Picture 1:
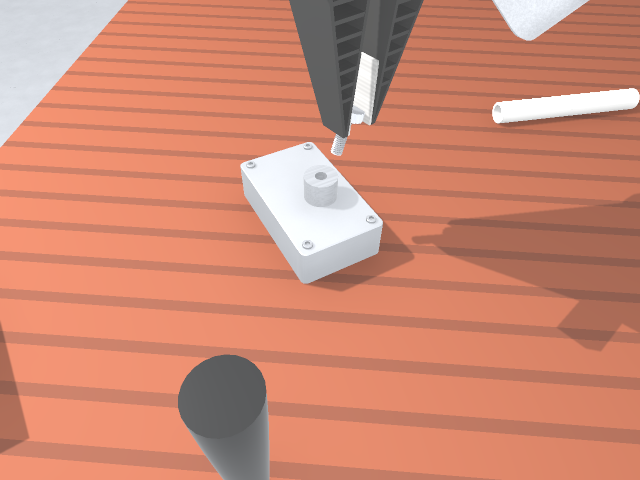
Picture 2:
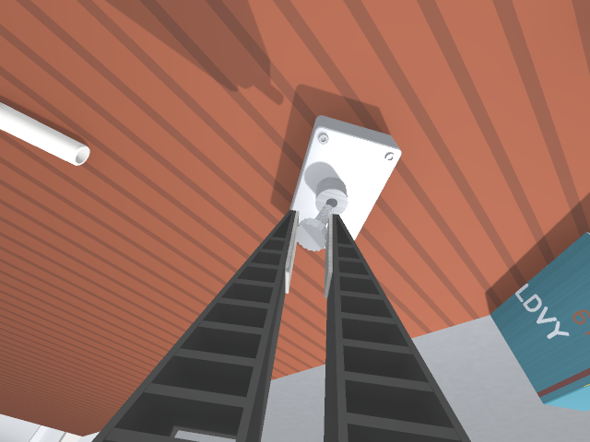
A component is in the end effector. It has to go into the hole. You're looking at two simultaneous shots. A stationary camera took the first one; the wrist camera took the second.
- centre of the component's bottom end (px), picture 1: [336, 153]
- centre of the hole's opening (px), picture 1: [320, 175]
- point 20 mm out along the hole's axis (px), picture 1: [321, 144]
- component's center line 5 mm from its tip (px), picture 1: [339, 143]
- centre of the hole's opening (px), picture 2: [331, 203]
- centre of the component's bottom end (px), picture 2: [328, 209]
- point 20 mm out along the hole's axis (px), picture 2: [332, 225]
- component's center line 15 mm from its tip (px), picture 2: [317, 227]
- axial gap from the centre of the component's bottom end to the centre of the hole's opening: 17.9 mm
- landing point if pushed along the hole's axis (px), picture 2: [327, 191]
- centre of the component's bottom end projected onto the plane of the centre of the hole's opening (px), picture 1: [334, 180]

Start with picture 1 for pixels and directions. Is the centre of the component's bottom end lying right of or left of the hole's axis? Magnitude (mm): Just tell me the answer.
right, 7.3 mm

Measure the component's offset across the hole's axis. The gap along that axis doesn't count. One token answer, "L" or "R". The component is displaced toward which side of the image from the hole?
R

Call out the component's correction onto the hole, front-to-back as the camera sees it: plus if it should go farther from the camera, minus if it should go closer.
+3.5 mm

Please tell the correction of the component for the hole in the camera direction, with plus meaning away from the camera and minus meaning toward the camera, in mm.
+3.5 mm

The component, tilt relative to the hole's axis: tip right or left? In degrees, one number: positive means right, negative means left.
-14

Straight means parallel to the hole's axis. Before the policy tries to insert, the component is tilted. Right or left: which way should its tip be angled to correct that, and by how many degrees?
Right, 14 degrees
